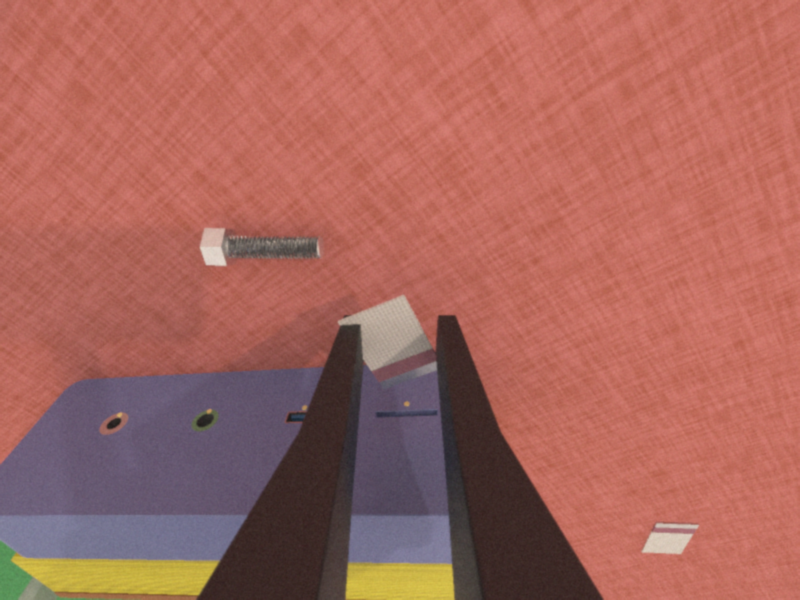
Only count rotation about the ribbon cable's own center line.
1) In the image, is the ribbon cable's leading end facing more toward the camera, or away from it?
Away
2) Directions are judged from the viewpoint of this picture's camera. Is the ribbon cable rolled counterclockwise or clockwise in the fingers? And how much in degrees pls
6° counterclockwise
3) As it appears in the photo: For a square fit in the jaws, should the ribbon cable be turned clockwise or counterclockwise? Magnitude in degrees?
6° clockwise
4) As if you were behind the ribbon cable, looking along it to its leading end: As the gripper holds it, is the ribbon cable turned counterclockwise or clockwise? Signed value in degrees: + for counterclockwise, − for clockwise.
6
